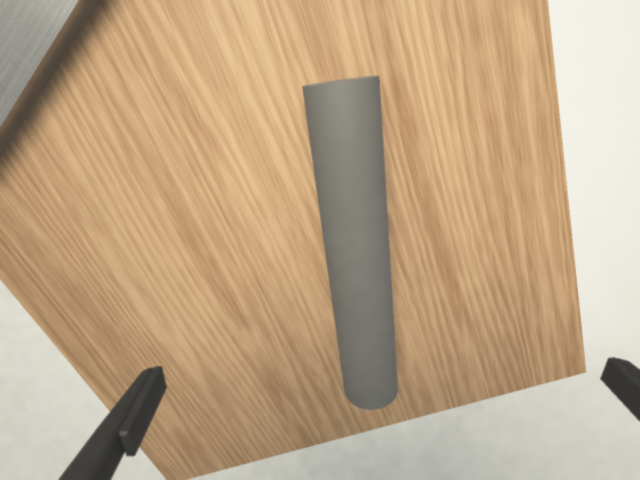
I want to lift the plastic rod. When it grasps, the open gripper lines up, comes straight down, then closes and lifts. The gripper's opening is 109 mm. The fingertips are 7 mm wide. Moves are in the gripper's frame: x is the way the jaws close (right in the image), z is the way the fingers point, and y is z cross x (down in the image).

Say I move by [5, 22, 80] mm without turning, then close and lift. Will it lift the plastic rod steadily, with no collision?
No.
